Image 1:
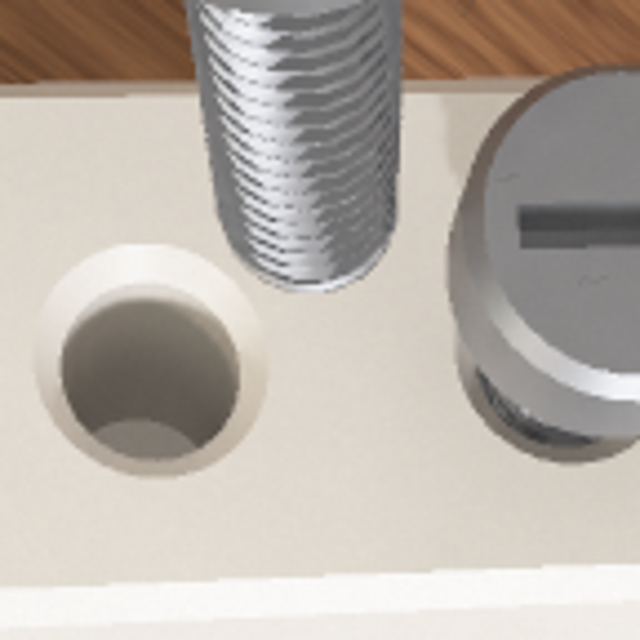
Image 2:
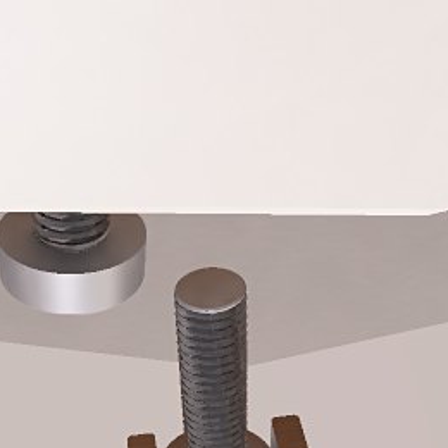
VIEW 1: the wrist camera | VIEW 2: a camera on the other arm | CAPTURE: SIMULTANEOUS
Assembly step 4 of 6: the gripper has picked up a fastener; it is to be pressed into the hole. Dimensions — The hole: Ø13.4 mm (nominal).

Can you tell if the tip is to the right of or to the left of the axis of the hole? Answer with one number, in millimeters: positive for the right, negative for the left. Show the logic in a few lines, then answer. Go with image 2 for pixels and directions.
Tip at (210, 287), hole at (292, 152)
Gap along the axis ≈ 23.0 mm
Pushed straight in, it lands at (225, 150)
Its miss has a component of 66.8 px to the left
Scale that way ≈ 7.12 px/mm
Offset = 66.8 / 7.12 = 9.4 mm
Answer: -9.4
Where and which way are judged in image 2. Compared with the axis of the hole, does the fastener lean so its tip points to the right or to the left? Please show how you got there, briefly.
Tip at (210, 287)
30 mm back along its center line: (215, 420)
If it were straight, that would be at (194, 423)
The difference has a component of 19.9 px to the right
At about 5.4 px/mm, that's 19.9 / 5.4 = 3.7 mm
Its rear end leans asin(3.7 / 30) = 7° that way, so its tip points to the left
Answer: left
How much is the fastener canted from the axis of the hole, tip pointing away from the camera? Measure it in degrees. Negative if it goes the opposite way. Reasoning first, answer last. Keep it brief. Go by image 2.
Tip at (210, 287)
30 mm back along its center line: (215, 420)
If it were straight, that would be at (194, 423)
The difference has a component of 4.7 px further from the camera
At about 3.67 px/mm, that's 4.7 / 3.67 = 1.3 mm
Its rear end leans asin(1.3 / 30) = 2° that way, so its tip points nearer to the camera
Answer: -2
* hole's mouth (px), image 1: (151, 361)
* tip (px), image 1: (308, 207)
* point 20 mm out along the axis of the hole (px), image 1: (161, 239)
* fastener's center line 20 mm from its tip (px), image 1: (297, 37)
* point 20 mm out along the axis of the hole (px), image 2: (271, 273)
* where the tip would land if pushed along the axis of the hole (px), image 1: (278, 350)
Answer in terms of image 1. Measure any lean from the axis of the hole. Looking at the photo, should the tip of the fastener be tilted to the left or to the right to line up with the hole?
To the left.
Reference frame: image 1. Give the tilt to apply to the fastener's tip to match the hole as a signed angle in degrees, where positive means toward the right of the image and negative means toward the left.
-7°
